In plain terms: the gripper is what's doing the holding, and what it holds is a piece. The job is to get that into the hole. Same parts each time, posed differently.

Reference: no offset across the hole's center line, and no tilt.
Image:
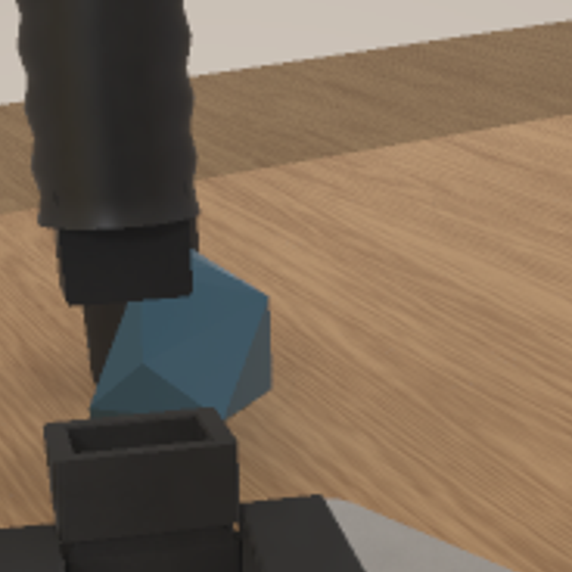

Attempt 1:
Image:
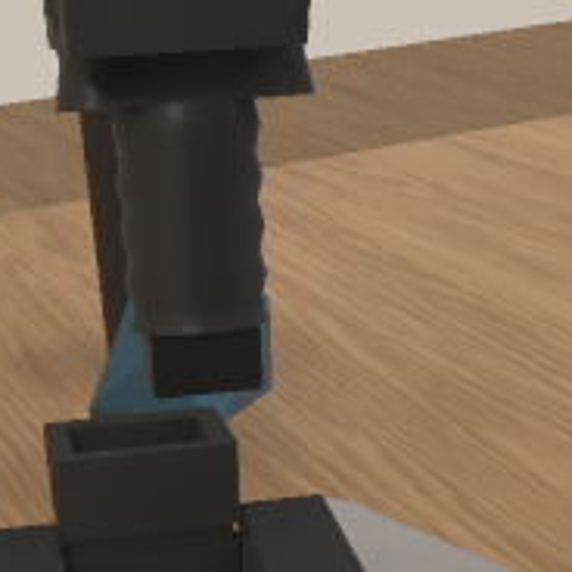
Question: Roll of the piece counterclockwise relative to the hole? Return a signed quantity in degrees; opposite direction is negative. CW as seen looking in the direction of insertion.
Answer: 0
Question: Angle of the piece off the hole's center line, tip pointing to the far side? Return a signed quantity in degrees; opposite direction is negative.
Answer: -3
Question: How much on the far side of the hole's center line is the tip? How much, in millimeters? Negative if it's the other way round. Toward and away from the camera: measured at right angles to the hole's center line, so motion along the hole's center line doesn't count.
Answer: +11.7
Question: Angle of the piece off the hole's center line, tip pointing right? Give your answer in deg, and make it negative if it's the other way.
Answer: +1
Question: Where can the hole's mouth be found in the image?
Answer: (136, 432)

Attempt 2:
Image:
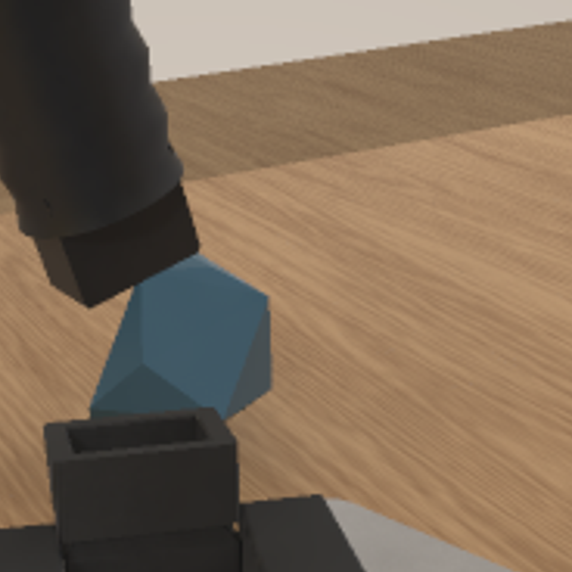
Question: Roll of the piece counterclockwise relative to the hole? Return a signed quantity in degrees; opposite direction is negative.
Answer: +17
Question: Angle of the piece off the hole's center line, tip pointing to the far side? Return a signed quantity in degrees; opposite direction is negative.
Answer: +13
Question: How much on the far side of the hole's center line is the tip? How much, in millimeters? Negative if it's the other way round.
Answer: -4.8
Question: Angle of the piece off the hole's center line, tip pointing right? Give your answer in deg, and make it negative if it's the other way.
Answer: +14
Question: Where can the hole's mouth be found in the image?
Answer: (136, 432)

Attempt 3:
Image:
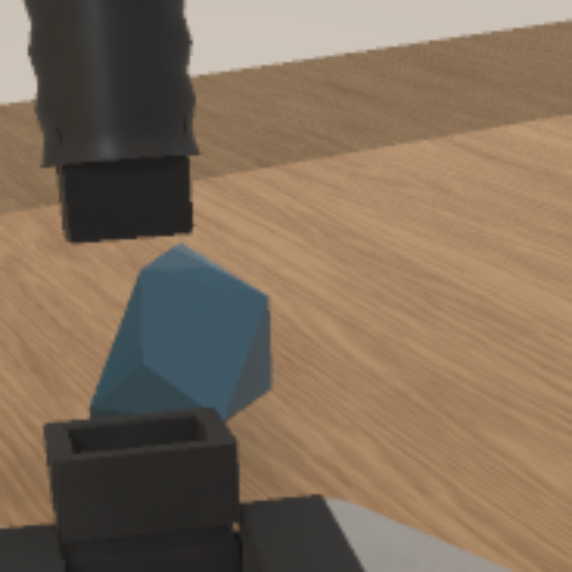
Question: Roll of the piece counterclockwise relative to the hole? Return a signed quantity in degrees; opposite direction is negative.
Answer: +1
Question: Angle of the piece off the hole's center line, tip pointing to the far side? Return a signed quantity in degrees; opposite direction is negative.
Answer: -5
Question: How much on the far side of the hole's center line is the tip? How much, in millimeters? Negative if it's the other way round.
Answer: +4.8
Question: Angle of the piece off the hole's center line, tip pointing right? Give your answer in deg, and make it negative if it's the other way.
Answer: +1
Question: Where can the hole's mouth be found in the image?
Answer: (136, 432)

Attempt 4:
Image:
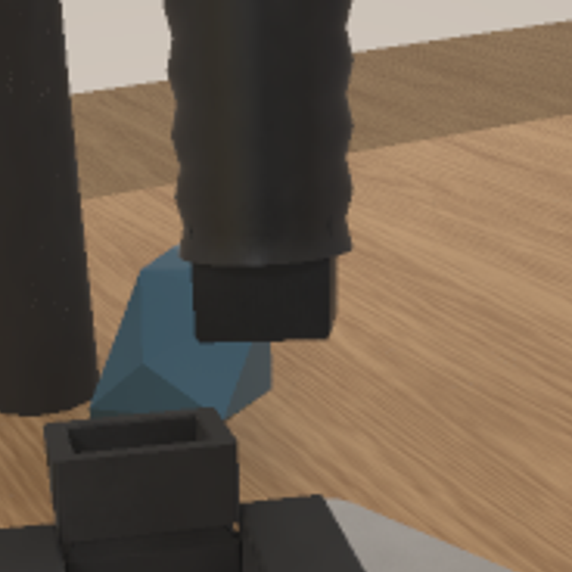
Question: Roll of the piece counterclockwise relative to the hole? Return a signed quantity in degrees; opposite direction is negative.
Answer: -19
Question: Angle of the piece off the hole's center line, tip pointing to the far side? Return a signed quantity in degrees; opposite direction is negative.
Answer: 0
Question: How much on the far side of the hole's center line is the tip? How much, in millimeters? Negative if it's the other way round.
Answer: -7.3
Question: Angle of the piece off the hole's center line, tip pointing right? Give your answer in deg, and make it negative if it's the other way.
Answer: 0
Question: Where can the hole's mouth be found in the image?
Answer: (136, 432)

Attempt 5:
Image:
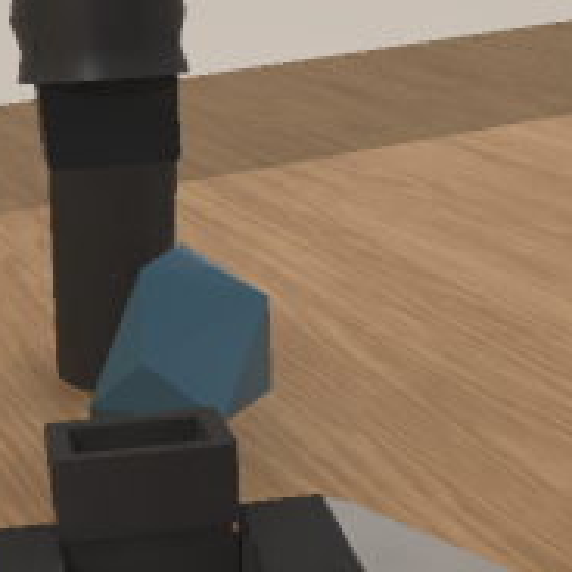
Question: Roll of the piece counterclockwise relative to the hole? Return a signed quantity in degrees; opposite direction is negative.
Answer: 0
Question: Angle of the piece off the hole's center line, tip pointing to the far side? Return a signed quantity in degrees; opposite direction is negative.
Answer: 0
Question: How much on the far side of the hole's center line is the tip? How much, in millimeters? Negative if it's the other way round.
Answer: +0.4
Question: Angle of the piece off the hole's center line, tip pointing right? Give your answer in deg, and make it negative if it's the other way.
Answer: 0
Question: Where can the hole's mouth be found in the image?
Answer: (136, 432)

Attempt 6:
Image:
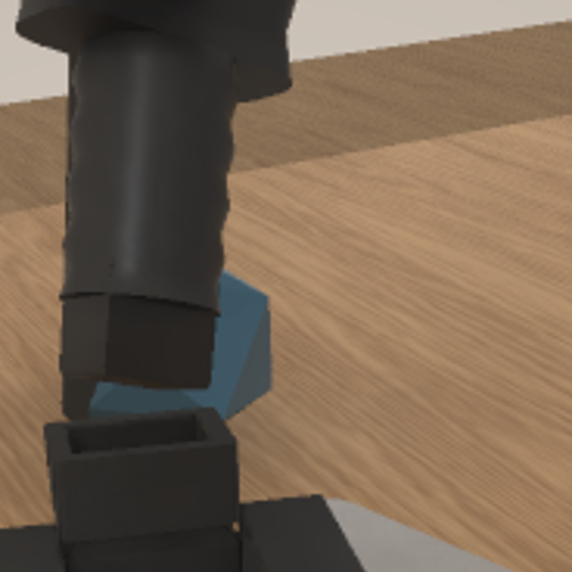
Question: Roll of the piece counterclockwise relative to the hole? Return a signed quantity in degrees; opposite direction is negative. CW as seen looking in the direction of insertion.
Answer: +27
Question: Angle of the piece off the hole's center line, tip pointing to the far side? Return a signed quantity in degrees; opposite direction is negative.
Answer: -17
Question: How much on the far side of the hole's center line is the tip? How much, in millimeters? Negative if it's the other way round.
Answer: -4.3
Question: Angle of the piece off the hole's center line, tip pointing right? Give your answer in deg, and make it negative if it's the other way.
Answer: -9
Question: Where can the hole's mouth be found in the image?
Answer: (136, 432)

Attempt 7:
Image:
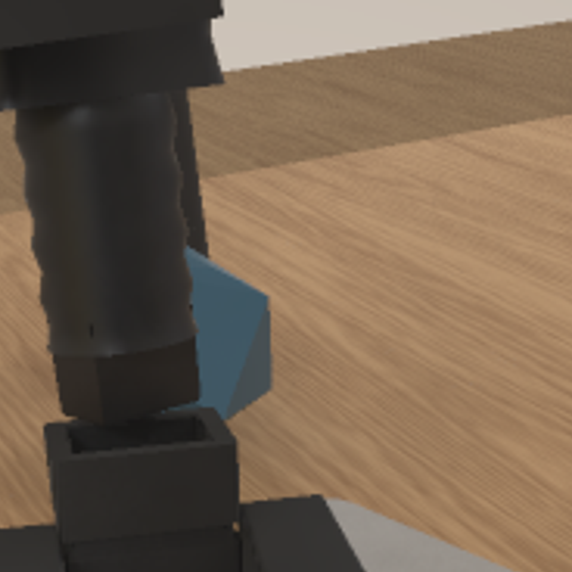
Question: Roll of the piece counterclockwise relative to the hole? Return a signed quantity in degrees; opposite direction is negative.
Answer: +27
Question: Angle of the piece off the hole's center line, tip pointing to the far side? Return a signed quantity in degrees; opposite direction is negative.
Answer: -2
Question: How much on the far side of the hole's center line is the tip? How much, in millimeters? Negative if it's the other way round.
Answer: +2.4
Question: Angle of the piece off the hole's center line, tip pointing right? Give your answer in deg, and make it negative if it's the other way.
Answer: +3
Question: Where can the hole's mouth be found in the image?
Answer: (136, 432)
